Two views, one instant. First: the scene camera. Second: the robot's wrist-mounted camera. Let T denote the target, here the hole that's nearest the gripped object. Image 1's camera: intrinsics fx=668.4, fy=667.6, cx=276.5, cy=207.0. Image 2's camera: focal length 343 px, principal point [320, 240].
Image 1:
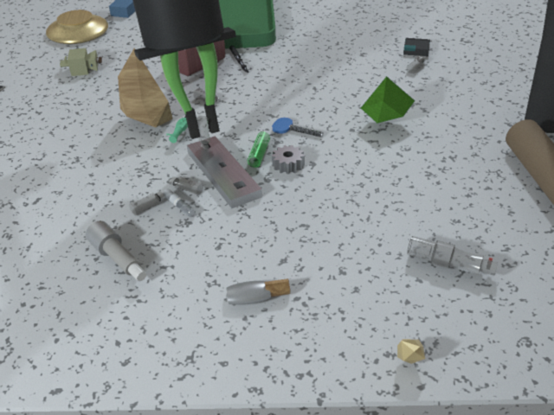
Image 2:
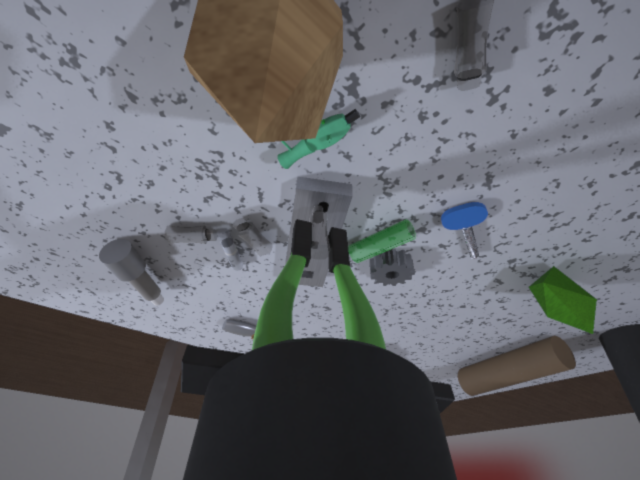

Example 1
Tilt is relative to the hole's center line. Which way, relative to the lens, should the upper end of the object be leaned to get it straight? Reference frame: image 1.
Toward the lens

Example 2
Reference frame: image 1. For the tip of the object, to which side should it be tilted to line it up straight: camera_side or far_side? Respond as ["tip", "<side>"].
["tip", "far_side"]

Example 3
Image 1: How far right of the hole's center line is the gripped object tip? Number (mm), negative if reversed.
-1.7

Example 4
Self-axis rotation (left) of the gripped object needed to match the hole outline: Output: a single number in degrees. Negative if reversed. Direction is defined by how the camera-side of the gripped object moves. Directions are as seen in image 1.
2

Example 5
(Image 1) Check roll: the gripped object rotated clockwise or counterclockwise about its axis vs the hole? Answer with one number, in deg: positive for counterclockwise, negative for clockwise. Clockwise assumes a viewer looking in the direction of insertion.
2

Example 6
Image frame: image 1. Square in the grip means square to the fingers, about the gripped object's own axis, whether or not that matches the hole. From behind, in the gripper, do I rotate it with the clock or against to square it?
with

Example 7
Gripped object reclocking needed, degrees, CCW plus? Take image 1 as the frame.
-8°

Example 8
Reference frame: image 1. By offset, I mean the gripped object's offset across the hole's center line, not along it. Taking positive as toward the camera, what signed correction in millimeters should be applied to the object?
-3.1 mm

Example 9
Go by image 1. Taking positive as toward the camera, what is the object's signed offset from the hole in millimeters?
+3.1 mm

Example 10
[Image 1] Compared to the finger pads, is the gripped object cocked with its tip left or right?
Left

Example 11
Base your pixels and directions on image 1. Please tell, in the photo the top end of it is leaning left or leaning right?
right
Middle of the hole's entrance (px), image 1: [206, 145]
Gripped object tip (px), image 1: [205, 147]
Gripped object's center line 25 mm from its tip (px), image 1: [203, 123]
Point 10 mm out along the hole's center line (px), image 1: [205, 137]
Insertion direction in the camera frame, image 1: [0.03, 0.76, 0.64]
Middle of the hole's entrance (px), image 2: [323, 207]
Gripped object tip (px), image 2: [317, 210]
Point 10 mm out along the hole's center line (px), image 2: [322, 221]
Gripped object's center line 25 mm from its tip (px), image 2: [319, 244]
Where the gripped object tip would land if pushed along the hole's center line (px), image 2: [317, 209]
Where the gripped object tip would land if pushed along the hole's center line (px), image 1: [205, 148]

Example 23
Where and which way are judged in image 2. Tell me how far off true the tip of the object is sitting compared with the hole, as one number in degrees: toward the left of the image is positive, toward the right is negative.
4°

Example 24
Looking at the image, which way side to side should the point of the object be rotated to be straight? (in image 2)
Right
